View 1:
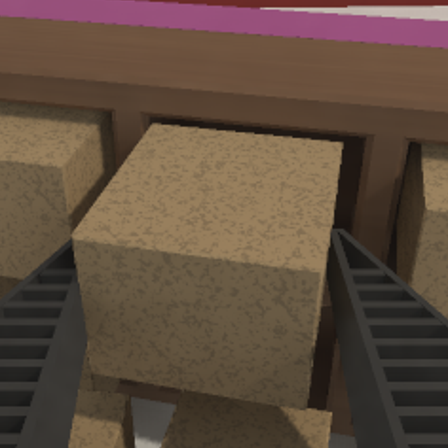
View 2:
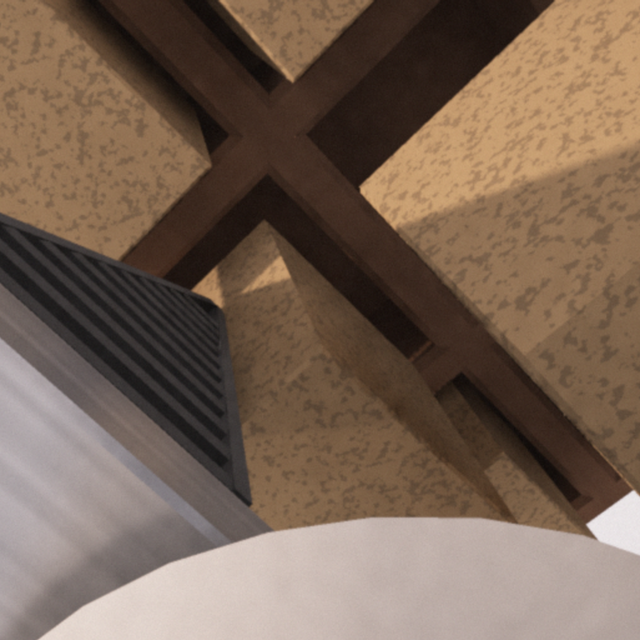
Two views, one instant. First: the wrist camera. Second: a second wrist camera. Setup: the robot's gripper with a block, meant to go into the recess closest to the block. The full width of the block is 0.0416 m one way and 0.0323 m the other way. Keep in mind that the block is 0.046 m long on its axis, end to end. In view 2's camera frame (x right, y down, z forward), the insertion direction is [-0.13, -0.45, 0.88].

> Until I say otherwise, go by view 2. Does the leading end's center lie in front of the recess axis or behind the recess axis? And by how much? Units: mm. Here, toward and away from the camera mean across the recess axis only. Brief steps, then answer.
View 2: leading end at (278, 354), recess at (281, 340)
View 1: leading end at (243, 196), recess at (249, 205)
Let g be the gap along the axis, d the offset away from view 2's camera, and s the offset to the right in view 2
s ≈ -1.4 mm
In view 2 it looks 2.2 mm out along the axis: 0.49 g + 0.87 d + 0.01 s = 2.2
In view 1 it looks -1.5 mm out along the axis: 0.54 g - 0.18 d + 0.82 s = -1.5
Solving: g = 0.2 mm, d = 2.5 mm
Final answer: behind, 2.5 mm

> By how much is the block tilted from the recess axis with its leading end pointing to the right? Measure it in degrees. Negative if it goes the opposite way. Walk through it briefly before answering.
Leading end at (278, 354)
30 mm back along its center line: (310, 451)
If it were straight, that would be at (310, 451)
The difference has a component of 0.0 px to the right
At about 6.78 px/mm, that's 0.0 / 6.78 = 0.0 mm
Its tail end leans asin(0.0 / 30) = 0° that way
Final answer: 0

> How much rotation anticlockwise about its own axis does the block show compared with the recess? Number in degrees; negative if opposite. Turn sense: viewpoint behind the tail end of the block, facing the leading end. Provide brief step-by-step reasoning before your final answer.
Across its leading end, its midline runs from (218, 408) to (341, 297)
Matched to the recess, that would run from (218, 408) to (341, 297)
So it's rolled about 0°
Final answer: 0

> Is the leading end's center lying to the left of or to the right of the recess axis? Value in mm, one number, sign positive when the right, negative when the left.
-1.4

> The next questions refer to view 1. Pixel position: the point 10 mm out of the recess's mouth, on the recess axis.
(241, 228)

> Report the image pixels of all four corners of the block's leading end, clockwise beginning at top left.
(155, 124), (340, 143), (325, 263), (161, 240)

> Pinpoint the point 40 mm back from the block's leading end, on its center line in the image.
(202, 305)

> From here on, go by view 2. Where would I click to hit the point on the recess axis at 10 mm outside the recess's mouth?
(291, 367)

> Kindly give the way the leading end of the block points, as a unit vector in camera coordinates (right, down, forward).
[-0.13, -0.46, 0.88]

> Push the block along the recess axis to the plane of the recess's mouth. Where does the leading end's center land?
(278, 354)

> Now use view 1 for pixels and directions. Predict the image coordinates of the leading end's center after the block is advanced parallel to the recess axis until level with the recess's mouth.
(243, 195)

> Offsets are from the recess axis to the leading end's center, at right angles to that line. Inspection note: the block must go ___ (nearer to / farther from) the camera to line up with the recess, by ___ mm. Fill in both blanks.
Farther from, 1.9 mm

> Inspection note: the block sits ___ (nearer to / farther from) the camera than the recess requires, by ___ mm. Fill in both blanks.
Nearer to, 1.9 mm
